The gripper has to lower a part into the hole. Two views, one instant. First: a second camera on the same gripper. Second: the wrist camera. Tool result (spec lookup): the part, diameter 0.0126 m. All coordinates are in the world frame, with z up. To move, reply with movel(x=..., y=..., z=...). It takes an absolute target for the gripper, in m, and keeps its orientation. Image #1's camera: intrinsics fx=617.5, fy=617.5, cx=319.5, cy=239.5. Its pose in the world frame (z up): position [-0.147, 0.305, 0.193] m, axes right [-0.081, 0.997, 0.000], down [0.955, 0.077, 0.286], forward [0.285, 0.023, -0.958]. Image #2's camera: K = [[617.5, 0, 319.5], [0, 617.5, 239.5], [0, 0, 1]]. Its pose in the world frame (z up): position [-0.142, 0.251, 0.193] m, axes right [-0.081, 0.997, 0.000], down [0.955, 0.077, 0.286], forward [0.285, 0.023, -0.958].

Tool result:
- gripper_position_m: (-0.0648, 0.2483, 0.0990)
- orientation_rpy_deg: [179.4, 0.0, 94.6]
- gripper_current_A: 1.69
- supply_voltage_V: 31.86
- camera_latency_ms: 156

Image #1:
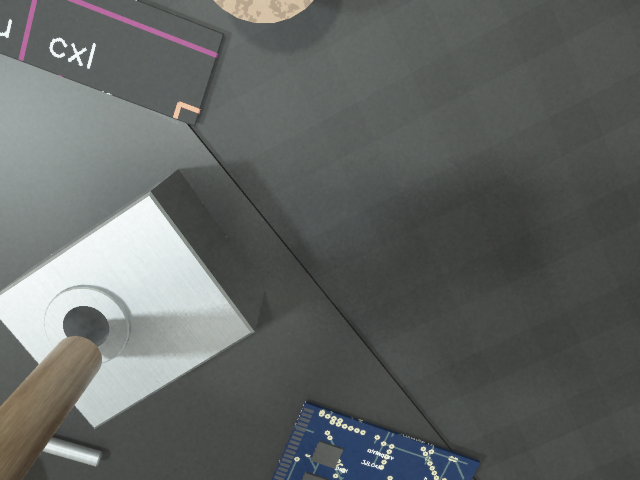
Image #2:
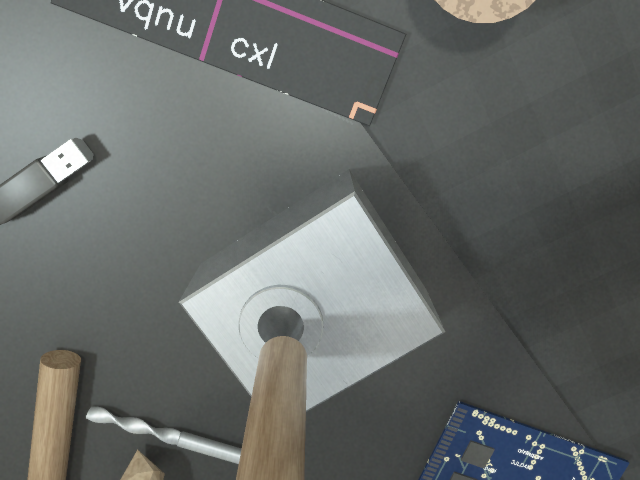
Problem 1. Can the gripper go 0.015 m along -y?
movel(x=-0.0648, y=0.2333, z=0.0990)
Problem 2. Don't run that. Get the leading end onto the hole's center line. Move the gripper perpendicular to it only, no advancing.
movel(x=-0.0687, y=0.2468, z=0.0990)
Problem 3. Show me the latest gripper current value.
1.69 A
